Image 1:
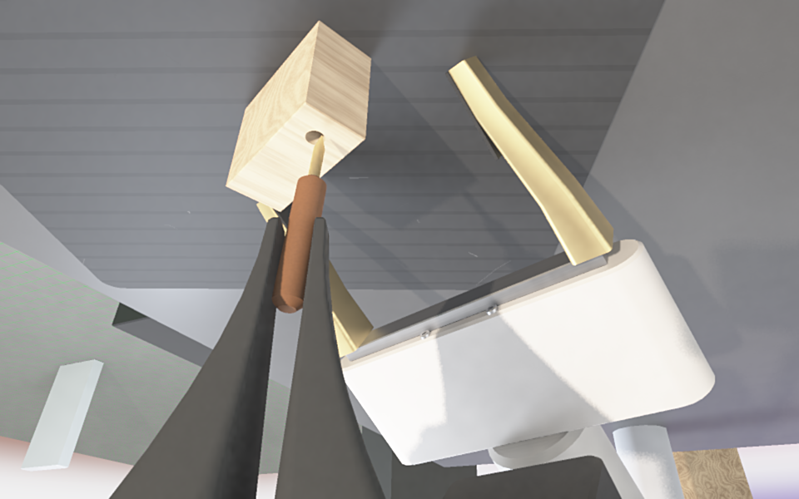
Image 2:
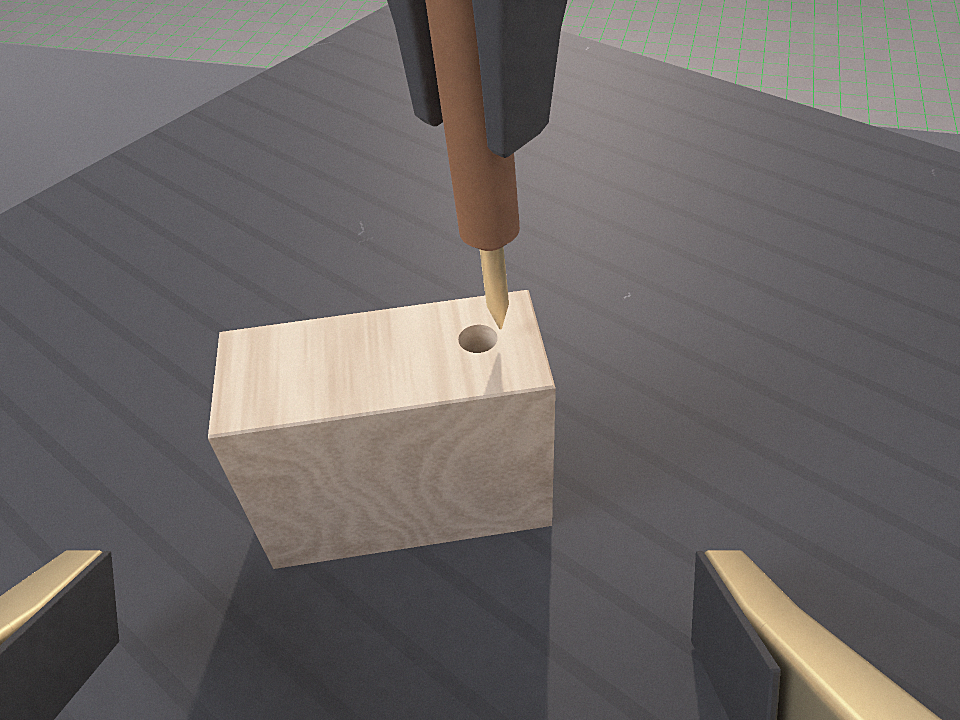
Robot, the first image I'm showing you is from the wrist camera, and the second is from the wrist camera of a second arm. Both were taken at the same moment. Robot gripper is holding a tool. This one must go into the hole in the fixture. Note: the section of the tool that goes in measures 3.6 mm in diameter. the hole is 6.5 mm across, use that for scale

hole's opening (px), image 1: (315, 137)
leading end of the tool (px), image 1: (321, 136)
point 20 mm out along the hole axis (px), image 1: (308, 185)
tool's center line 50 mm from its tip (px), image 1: (294, 273)
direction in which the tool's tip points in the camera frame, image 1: [0.07, -0.84, 0.53]
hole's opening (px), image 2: (477, 338)
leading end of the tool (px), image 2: (500, 328)
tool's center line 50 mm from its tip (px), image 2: (466, 21)
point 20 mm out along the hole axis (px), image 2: (470, 243)
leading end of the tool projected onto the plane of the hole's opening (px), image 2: (500, 336)
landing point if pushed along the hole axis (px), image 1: (322, 131)
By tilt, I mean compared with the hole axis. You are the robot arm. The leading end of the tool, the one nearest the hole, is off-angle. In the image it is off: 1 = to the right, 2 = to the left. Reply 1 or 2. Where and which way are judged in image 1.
1
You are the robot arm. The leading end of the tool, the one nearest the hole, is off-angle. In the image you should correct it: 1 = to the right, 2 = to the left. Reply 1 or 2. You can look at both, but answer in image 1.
2
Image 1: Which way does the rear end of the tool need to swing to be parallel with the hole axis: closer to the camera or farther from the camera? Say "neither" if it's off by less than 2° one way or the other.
neither
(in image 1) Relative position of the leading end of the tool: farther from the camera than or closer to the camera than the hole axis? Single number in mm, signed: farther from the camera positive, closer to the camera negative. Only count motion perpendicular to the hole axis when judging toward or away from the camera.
-3.2
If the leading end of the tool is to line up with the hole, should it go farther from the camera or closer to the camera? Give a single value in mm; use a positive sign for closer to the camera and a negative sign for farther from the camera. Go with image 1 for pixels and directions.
-3.2
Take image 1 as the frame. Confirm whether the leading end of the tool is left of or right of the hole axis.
right
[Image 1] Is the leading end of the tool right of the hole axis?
yes
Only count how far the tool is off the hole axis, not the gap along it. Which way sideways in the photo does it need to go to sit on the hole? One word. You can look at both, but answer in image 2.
left
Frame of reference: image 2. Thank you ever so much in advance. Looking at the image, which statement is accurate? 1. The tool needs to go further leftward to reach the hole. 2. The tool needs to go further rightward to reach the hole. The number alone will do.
1
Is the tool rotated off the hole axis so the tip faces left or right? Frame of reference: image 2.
right
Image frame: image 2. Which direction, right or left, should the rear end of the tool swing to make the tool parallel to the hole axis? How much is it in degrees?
right, 2.5°
